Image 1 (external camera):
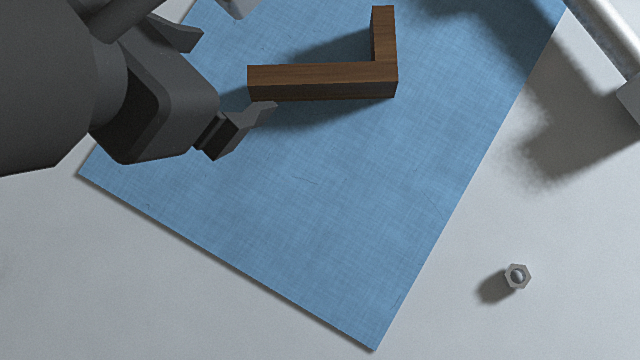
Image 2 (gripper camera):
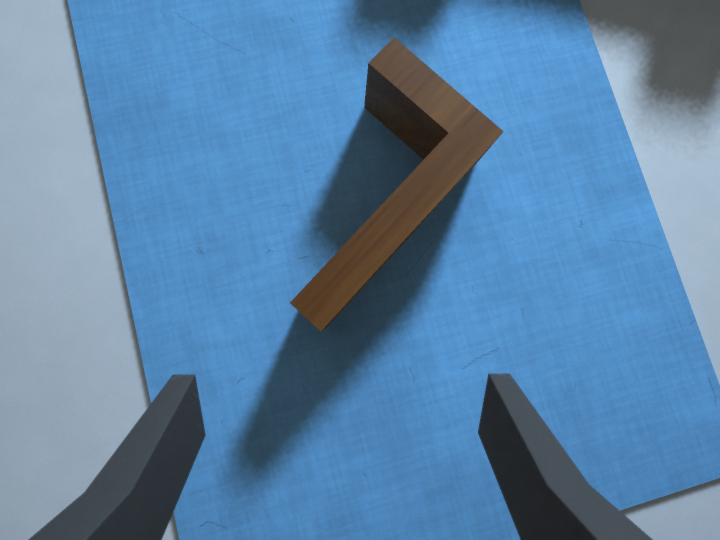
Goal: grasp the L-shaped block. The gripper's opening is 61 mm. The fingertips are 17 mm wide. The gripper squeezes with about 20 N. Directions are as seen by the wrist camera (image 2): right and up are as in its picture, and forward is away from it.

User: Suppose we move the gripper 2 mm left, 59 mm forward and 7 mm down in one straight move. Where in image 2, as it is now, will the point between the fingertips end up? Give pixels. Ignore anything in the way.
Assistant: (343, 370)

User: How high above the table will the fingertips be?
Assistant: 30 mm

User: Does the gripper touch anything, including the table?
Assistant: No.

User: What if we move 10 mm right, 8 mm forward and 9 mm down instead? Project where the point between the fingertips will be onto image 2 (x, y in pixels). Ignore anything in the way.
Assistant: (385, 431)

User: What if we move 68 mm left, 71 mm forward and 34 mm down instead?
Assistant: (178, 430)

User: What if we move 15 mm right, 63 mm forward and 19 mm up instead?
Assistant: (390, 298)

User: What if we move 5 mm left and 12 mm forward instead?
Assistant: (324, 389)
